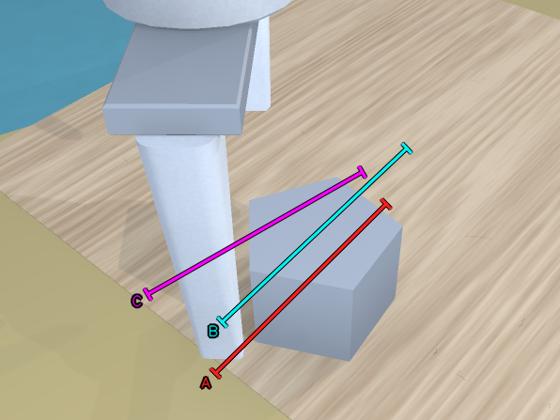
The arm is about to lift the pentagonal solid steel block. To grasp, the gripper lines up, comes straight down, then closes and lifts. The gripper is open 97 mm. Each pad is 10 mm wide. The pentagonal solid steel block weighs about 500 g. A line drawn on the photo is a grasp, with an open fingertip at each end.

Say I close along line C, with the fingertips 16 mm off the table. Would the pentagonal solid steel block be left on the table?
Yes
